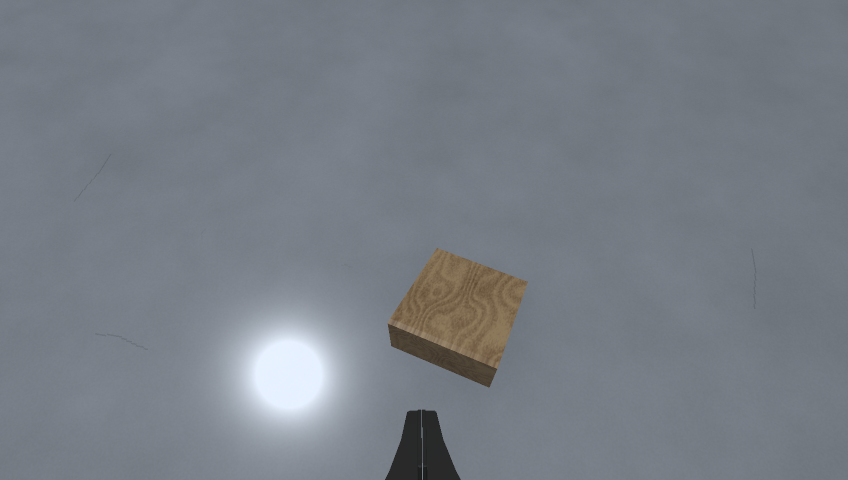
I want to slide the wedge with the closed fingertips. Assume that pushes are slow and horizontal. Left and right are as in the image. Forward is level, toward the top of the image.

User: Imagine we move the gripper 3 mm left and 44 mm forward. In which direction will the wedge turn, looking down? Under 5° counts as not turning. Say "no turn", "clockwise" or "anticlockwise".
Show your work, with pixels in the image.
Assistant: The push goes from [421, 415] to [412, 292].
In the image, it goes mostly up.
The center of mass is at [456, 319]. Projected to the push's height, it's at [458, 311].
The push's line passes left of the center of mass.
Pushing up, left of the center of mass, turns it clockwise.
Answer: clockwise
